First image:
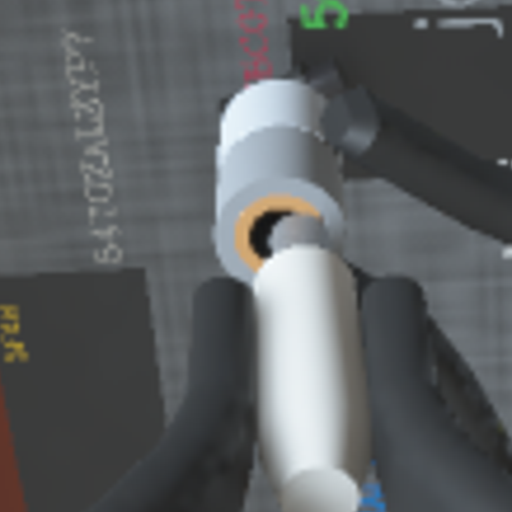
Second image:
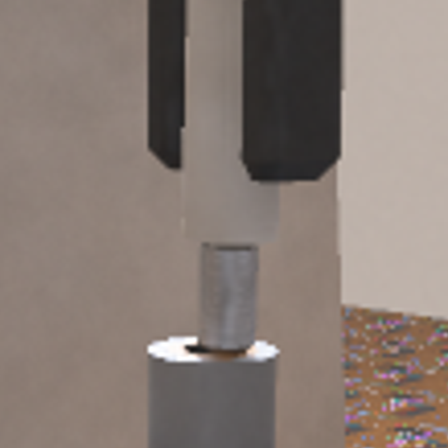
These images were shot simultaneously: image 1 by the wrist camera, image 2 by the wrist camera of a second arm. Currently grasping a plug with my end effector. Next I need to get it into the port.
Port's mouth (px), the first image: [280, 236]
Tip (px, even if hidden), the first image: [300, 235]
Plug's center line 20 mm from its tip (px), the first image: [308, 342]
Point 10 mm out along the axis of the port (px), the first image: [281, 287]
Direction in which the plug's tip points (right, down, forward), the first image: [-0.02, -0.52, 0.85]
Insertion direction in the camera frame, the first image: [0.01, -0.53, 0.85]
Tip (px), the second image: [226, 350]
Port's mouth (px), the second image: [212, 349]
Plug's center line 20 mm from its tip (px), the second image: [232, 142]
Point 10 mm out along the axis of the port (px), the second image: [214, 247]
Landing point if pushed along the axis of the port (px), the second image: [226, 352]
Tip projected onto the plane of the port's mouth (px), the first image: [300, 234]
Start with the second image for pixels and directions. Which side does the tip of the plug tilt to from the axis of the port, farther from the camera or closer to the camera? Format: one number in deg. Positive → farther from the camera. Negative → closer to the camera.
1
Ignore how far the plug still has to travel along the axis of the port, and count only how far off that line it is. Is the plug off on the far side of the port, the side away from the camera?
No
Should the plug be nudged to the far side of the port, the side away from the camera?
Yes
